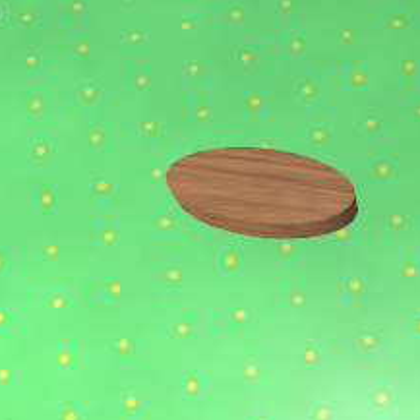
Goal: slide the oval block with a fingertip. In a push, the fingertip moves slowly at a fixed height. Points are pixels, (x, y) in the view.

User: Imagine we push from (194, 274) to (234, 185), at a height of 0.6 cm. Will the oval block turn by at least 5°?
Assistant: Yes
